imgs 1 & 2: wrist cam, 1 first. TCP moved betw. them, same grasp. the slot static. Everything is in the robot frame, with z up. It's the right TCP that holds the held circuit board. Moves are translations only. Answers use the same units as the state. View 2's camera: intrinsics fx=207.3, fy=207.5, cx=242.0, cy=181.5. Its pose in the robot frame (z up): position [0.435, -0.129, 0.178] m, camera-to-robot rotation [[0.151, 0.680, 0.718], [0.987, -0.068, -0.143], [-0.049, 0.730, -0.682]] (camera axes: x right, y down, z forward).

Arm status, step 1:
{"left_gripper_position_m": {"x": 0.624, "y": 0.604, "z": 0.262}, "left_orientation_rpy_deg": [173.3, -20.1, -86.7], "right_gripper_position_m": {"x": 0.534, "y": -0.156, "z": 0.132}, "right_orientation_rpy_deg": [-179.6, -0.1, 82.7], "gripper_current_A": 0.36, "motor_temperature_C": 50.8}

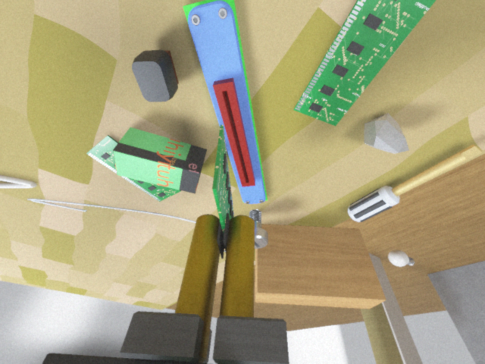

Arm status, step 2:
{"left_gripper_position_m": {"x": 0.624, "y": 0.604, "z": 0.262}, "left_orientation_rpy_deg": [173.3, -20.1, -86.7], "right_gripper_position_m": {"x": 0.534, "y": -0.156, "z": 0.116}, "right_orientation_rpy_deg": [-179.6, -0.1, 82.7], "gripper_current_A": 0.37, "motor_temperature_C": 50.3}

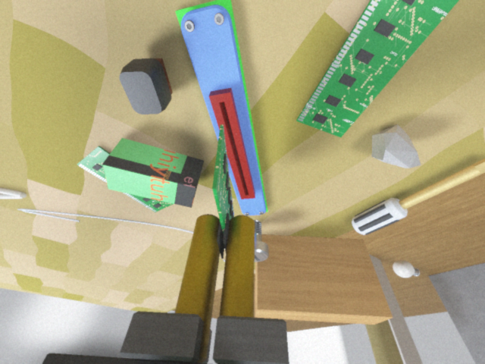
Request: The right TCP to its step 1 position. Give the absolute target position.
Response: {"x": 0.534, "y": -0.156, "z": 0.132}
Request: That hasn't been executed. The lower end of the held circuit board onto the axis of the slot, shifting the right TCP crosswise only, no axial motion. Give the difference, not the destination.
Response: {"x": 0.007, "y": 0.002, "z": 0.000}
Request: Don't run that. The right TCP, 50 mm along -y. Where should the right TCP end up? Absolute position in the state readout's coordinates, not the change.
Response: {"x": 0.534, "y": -0.206, "z": 0.116}
